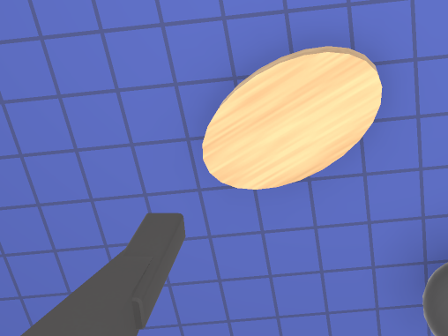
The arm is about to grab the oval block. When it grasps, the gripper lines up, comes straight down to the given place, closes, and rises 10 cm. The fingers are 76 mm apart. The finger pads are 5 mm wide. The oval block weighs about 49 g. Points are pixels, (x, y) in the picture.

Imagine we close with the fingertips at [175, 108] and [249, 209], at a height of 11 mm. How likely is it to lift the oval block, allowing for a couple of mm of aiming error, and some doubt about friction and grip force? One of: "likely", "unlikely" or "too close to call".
too close to call
